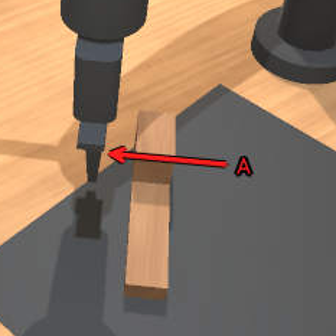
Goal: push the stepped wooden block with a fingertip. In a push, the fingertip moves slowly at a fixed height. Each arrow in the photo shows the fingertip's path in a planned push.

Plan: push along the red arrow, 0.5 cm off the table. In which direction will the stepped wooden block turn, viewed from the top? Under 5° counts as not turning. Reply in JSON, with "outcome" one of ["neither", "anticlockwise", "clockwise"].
{"outcome": "anticlockwise"}
